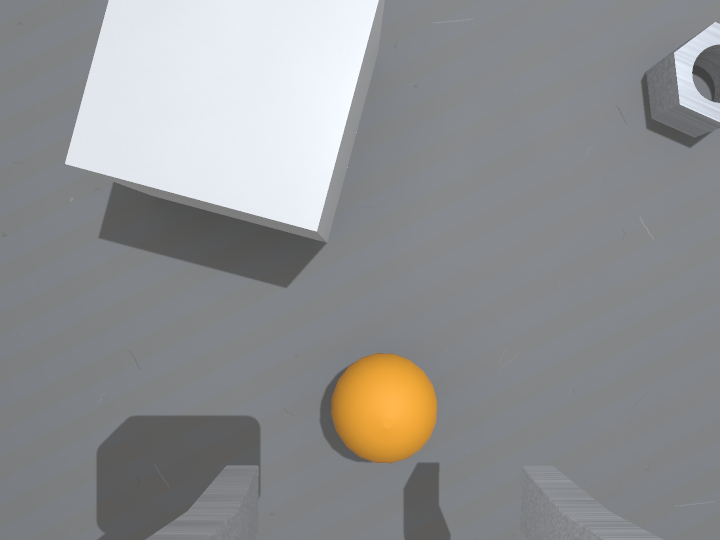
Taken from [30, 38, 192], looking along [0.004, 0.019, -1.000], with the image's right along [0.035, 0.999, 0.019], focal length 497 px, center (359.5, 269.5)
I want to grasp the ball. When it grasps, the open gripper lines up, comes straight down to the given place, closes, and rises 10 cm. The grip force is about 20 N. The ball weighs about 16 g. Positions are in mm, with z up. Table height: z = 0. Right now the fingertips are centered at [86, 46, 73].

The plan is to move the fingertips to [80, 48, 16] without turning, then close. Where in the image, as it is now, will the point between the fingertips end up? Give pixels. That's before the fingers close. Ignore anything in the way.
[384, 406]

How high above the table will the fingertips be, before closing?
16 mm

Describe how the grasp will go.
It's held firmly, and lifts cleanly.

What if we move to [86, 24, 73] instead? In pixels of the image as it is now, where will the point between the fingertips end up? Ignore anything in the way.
[300, 502]

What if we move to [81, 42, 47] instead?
[371, 440]
